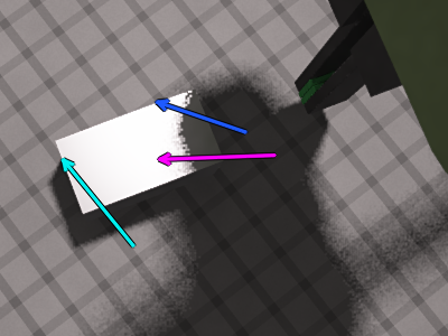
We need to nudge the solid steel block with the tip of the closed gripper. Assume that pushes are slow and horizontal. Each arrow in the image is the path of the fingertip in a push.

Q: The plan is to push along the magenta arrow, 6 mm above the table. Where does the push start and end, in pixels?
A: From (274, 155) to (160, 159)

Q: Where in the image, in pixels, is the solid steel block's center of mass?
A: (138, 158)

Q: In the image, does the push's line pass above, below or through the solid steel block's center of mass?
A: Through it

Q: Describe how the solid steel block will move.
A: It slides along with almost no turn.
